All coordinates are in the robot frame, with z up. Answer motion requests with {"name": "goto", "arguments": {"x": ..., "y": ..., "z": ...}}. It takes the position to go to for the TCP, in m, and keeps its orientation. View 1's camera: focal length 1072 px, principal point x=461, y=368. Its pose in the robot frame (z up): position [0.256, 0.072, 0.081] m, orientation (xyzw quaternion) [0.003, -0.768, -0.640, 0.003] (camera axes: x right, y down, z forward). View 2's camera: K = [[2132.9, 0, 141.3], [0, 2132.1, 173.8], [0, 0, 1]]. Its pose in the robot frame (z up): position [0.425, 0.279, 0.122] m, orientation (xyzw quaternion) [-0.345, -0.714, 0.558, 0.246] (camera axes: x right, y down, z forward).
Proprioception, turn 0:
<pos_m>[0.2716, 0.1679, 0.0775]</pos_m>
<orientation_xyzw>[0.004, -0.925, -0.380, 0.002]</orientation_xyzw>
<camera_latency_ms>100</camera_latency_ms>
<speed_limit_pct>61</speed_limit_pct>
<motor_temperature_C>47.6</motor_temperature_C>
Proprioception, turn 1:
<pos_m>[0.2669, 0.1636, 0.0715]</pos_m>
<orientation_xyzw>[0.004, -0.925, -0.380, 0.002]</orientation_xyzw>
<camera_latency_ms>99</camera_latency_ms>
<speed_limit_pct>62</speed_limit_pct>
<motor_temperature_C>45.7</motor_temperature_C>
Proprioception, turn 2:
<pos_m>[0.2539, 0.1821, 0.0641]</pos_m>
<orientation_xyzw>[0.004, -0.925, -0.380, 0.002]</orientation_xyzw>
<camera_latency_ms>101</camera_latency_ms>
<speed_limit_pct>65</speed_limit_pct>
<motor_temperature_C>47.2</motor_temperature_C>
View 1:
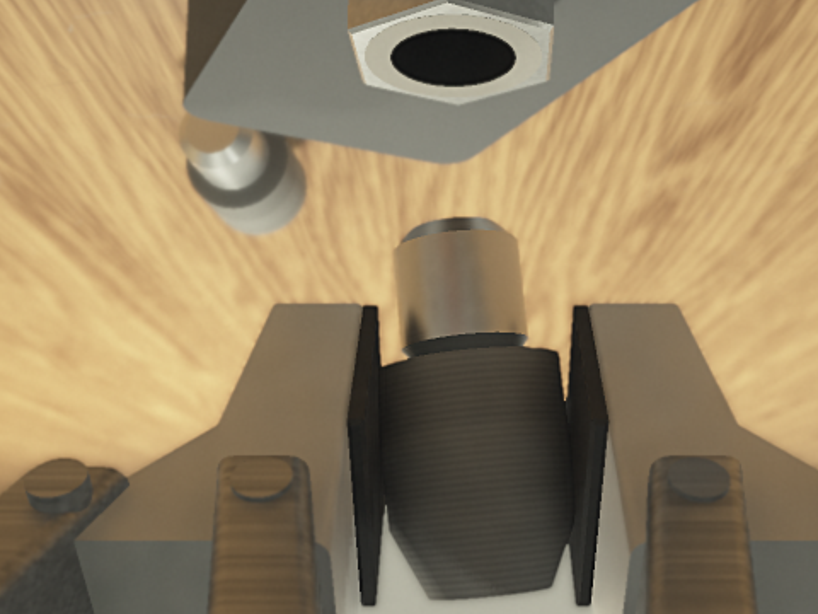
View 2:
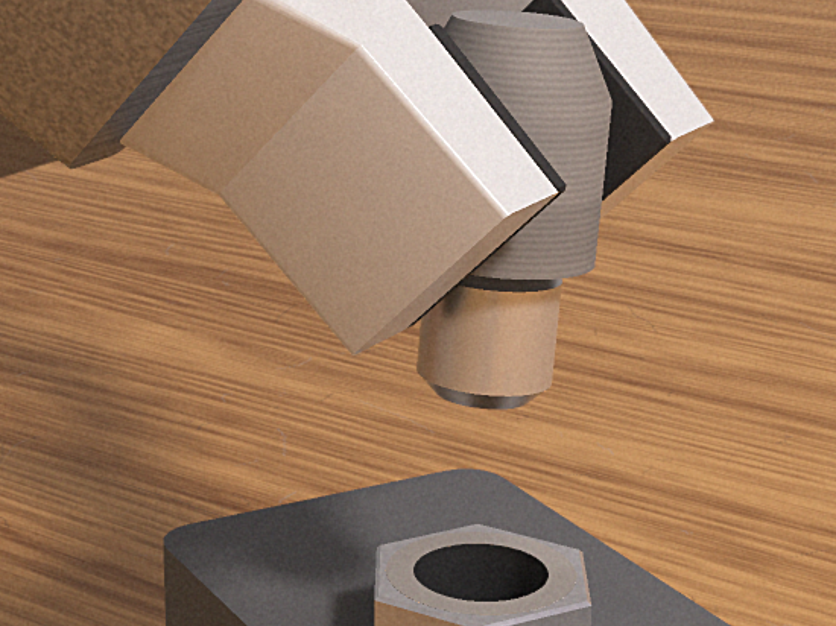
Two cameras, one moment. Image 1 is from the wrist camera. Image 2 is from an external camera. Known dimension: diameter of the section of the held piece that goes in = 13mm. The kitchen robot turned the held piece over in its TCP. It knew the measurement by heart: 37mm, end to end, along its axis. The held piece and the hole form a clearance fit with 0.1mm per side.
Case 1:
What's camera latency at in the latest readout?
101 ms

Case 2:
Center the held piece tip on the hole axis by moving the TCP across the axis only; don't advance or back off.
{"name": "goto", "arguments": {"x": 0.2539, "y": 0.1821, "z": 0.0641}}

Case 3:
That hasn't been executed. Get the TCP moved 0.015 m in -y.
{"name": "goto", "arguments": {"x": 0.2539, "y": 0.1671, "z": 0.0641}}

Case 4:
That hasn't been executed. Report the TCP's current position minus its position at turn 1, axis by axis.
[-0.0130, 0.0185, -0.0074]
